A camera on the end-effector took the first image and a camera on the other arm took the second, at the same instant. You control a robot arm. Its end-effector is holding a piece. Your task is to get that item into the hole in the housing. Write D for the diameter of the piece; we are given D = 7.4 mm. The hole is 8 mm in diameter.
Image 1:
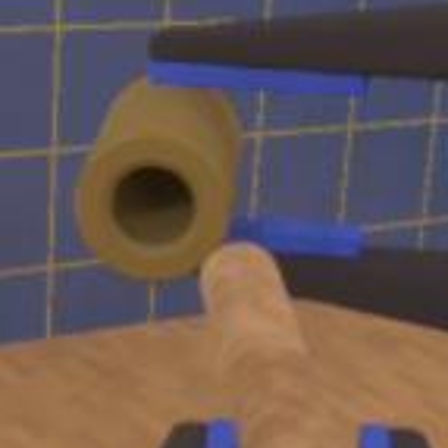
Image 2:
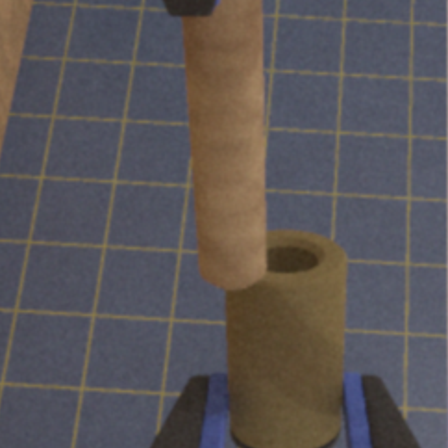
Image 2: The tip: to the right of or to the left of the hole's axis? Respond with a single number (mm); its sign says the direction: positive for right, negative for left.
-6
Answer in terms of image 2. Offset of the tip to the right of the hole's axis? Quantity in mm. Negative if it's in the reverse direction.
-6
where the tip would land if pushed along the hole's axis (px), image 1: (239,270)
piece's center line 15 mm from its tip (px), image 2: (227,155)
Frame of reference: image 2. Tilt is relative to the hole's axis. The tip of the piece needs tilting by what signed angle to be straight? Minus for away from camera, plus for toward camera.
+8.7°
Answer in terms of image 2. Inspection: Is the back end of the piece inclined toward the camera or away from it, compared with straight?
The back end is inclined 8.7° toward the camera.
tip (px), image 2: (232,275)
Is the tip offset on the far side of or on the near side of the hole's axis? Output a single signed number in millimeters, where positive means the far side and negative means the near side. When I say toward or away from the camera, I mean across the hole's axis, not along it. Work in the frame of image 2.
-8
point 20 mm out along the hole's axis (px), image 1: (129,285)
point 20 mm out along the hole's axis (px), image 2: (285,88)
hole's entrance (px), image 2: (285,254)
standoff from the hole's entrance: 1 mm
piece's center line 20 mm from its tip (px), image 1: (263,360)
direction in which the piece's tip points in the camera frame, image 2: [-0.01, 0.77, 0.64]
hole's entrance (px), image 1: (152,209)
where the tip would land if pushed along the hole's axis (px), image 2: (233,287)
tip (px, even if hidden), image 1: (238,276)
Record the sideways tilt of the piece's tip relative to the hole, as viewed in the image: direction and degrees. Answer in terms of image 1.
Left, 8.5°
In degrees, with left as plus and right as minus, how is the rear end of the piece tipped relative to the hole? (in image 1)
-8.5°
